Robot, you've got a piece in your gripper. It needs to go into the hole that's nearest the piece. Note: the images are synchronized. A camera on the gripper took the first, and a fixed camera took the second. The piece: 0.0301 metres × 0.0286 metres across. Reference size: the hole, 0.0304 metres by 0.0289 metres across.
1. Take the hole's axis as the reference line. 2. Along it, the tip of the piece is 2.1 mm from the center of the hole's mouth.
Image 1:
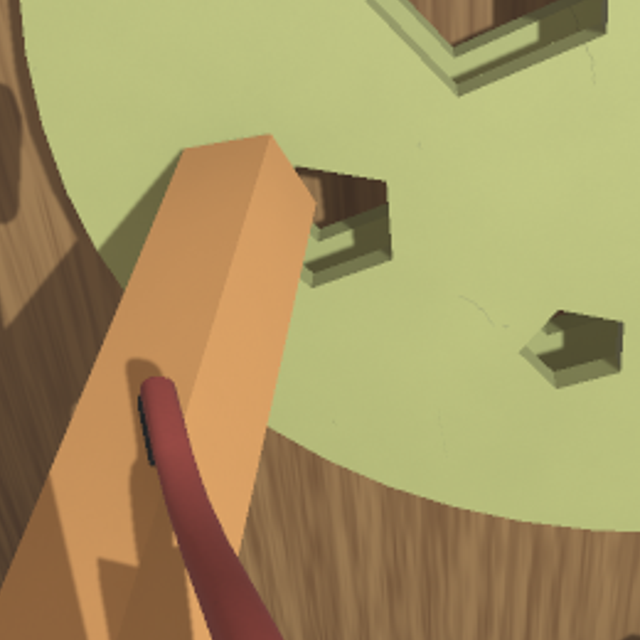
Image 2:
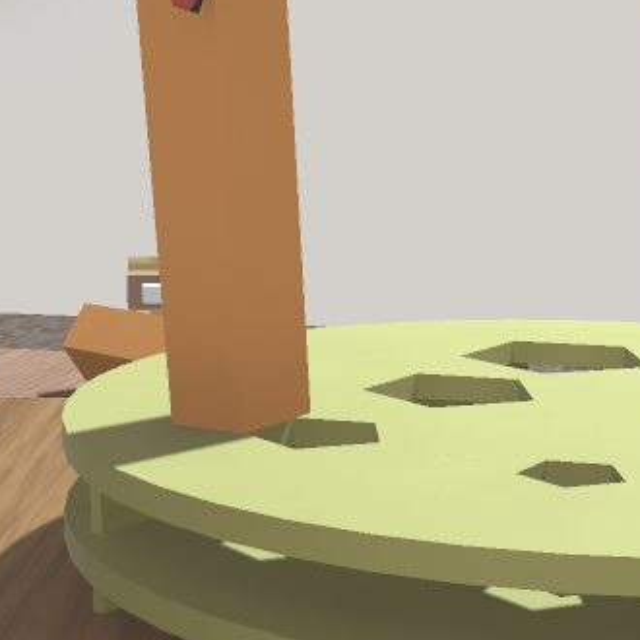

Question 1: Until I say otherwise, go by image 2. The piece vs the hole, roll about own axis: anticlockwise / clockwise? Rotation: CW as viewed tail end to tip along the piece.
Anticlockwise
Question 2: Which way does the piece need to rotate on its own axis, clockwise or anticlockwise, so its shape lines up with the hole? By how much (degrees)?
Clockwise, 22°
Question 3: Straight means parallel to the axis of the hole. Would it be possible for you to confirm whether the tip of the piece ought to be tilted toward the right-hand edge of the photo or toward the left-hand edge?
It ought to be tilted toward the left-hand edge.
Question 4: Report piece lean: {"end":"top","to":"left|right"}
{"end":"top","to":"left"}
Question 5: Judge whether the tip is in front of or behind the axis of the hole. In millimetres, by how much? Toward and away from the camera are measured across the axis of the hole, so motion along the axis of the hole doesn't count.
Behind, 11 mm
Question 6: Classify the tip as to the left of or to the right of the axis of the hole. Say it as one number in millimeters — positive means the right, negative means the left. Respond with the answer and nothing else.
-17
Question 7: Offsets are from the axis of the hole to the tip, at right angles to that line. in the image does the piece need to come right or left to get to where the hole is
right
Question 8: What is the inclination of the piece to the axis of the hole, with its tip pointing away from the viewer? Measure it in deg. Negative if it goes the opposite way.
5
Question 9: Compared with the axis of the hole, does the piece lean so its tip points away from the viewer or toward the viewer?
Away
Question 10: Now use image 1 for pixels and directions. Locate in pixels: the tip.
(241, 193)
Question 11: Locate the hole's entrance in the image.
(326, 227)
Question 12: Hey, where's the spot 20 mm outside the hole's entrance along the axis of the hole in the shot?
(320, 275)
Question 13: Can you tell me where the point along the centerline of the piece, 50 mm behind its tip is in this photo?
(193, 342)
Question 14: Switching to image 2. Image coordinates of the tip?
(240, 411)
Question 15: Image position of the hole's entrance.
(317, 432)
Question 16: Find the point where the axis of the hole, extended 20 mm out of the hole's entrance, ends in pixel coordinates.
(317, 340)
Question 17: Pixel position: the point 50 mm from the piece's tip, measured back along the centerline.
(224, 185)
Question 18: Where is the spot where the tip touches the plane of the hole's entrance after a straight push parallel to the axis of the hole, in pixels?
(240, 421)
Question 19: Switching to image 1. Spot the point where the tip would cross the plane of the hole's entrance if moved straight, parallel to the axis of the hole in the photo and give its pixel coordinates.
(242, 189)
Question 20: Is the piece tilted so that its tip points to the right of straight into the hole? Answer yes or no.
yes
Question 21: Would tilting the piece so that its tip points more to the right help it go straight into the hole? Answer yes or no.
no
